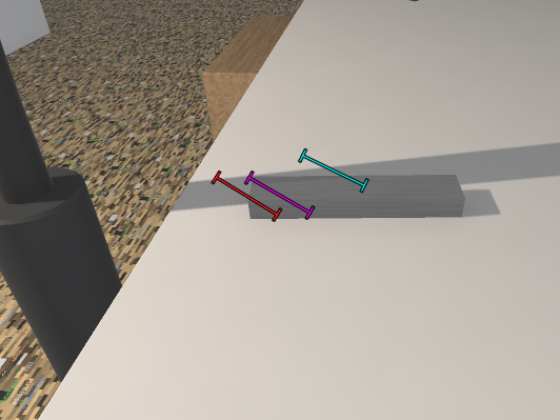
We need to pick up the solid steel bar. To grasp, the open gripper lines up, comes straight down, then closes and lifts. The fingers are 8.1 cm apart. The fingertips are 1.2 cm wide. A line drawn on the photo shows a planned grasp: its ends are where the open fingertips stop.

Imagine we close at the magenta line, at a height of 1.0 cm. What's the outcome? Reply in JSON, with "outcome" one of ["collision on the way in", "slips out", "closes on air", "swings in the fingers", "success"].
{"outcome": "swings in the fingers"}
